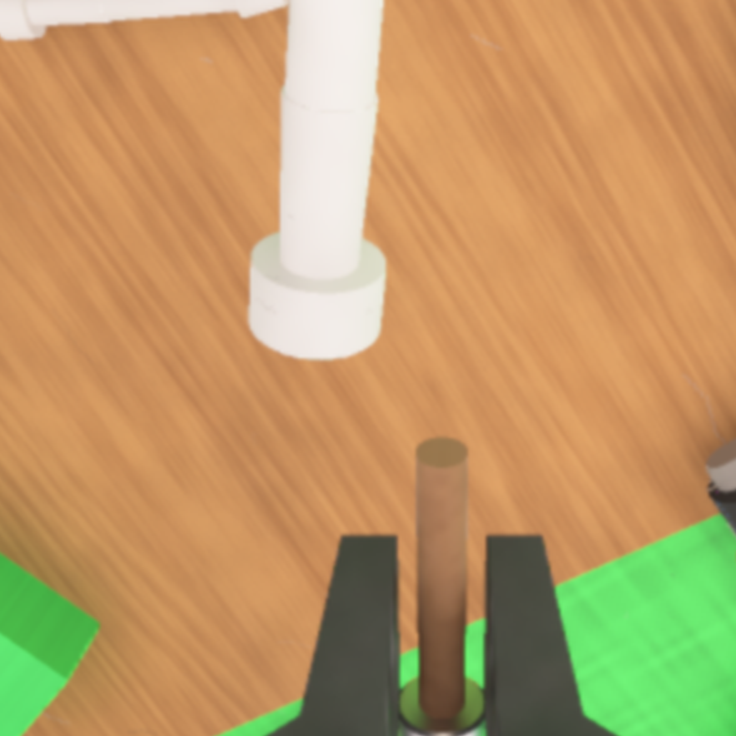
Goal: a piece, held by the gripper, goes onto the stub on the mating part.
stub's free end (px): (441, 452)
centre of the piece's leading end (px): (314, 324)
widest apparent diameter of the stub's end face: 53 px
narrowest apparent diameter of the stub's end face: 31 px
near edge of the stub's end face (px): (443, 467)
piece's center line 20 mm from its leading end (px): (326, 155)
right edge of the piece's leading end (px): (379, 329)
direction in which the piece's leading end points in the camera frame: [-0.11, 0.83, 0.54]
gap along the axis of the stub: 15.5 mm
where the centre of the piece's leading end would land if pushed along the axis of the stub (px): (321, 442)

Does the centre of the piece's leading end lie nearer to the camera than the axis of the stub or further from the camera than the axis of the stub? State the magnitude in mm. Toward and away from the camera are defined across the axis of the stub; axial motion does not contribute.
further, 2.7 mm

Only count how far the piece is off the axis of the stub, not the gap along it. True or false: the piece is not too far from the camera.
False

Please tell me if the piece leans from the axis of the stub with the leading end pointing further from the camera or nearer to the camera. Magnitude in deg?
further, 2 degrees

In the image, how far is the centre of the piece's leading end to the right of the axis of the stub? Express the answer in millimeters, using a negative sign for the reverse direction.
-13.6

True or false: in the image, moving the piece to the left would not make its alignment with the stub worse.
False

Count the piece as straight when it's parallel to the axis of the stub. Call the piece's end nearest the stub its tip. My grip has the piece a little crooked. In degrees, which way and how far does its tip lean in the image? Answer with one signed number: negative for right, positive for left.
6°
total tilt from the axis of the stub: 7 degrees
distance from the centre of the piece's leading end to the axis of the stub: 13.9 mm
